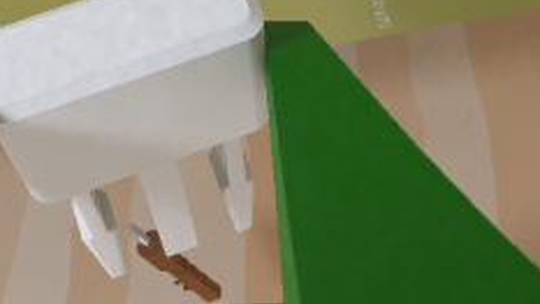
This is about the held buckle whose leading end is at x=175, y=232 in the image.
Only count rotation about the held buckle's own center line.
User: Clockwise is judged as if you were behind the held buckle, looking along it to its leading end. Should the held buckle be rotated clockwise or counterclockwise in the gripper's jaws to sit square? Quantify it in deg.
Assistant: clockwise, 19.5 deg

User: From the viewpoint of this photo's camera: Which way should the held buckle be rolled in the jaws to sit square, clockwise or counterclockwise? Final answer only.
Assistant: clockwise
